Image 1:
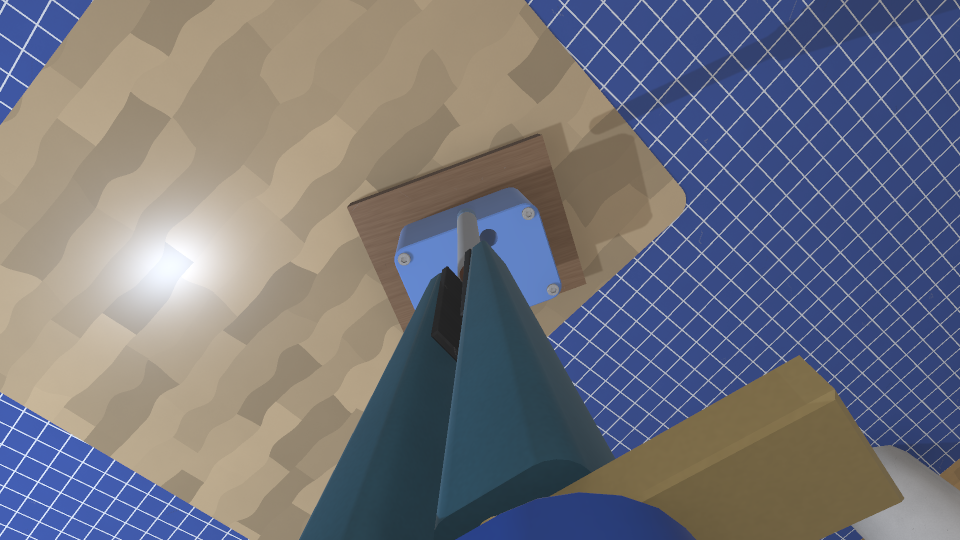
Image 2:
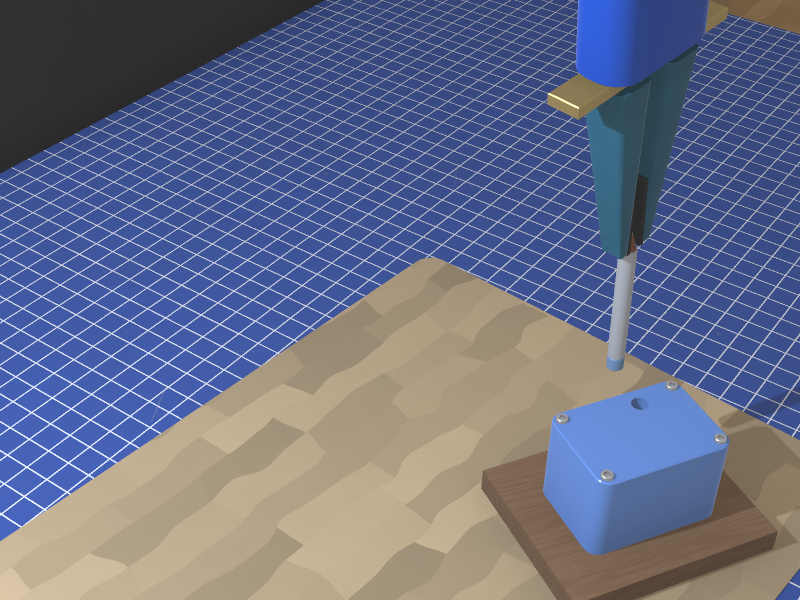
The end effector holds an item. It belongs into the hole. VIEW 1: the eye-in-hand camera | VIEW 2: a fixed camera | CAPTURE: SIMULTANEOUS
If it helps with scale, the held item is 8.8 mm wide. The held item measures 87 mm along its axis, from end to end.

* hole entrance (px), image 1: [488, 237]
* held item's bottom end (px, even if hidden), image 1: [466, 217]
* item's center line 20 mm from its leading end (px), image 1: [467, 228]
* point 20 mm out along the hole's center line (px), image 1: [493, 248]
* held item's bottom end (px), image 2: [614, 366]
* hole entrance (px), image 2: [639, 403]
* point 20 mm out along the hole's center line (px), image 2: [645, 373]
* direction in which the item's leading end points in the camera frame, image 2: [0.02, 0.78, 0.63]
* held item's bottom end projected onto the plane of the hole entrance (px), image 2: [611, 386]
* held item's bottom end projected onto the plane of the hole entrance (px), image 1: [464, 211]
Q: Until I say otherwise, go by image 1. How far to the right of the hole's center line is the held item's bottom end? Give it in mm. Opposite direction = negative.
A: -11.8
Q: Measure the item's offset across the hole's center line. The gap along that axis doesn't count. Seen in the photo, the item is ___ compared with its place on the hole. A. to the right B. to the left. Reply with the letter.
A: B
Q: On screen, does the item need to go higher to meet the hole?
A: No
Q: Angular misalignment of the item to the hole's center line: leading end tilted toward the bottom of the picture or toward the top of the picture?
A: up
